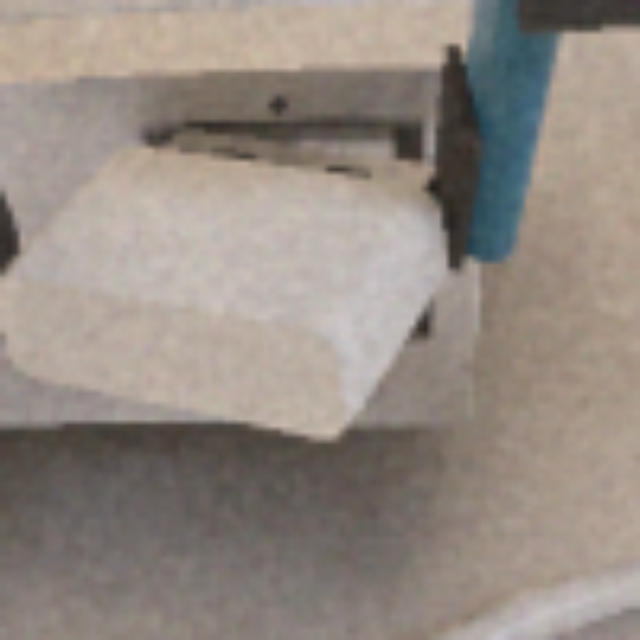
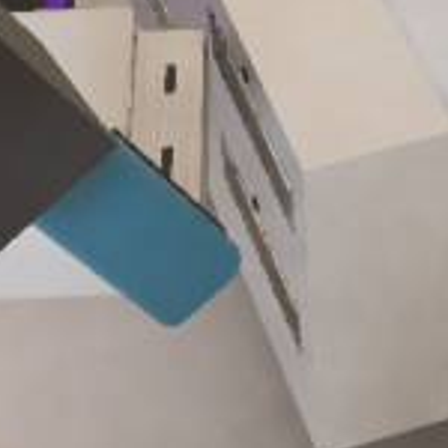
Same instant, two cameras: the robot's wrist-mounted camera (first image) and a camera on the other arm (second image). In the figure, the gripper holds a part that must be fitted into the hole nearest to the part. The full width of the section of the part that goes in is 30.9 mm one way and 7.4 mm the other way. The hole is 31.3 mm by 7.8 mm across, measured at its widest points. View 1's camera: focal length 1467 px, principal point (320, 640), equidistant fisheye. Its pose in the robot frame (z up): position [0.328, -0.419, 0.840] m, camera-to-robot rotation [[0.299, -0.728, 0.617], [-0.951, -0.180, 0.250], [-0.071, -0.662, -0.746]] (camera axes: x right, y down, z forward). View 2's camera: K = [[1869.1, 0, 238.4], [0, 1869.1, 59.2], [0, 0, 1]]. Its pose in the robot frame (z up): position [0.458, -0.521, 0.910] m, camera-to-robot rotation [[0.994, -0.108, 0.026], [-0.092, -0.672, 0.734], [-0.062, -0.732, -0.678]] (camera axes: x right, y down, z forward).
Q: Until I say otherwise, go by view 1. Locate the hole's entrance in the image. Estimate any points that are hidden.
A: (283, 156)
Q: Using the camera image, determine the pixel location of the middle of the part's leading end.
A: (307, 173)
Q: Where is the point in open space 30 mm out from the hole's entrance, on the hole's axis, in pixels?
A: (248, 309)
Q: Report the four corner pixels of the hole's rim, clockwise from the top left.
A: (143, 130), (421, 124), (423, 184), (153, 188)
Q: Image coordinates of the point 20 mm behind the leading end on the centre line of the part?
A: (227, 272)
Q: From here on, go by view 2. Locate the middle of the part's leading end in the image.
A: (206, 141)
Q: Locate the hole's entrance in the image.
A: (249, 115)
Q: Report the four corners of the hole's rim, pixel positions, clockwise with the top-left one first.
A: (209, 8), (290, 184), (293, 231), (213, 55)
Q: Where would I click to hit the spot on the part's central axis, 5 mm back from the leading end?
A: (163, 143)
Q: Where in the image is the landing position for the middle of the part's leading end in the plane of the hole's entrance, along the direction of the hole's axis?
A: (257, 127)
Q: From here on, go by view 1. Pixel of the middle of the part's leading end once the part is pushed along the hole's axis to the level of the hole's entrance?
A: (313, 146)
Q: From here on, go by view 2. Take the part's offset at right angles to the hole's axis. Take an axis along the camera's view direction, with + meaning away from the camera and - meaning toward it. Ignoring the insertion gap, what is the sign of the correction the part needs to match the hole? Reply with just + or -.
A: +
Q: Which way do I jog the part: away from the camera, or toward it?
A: away
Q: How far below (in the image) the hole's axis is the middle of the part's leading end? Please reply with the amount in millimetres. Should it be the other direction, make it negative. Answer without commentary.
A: 1.6
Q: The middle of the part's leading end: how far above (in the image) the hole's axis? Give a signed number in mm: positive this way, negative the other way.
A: -1.6
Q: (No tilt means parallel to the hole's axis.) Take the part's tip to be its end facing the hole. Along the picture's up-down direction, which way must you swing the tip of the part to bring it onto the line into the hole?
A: Upward
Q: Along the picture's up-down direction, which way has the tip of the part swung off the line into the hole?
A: Downward
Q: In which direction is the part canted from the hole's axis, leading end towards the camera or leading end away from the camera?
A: towards
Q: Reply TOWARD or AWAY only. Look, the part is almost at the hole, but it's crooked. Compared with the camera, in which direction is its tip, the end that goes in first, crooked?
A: TOWARD
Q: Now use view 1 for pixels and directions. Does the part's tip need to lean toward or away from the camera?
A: It needs to lean away from the camera.
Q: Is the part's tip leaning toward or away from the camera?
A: It's leaning toward the camera.
